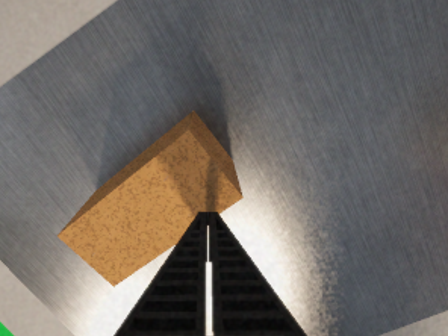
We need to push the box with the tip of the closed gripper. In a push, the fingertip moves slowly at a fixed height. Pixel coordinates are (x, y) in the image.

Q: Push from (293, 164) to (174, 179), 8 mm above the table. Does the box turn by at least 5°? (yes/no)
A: yes
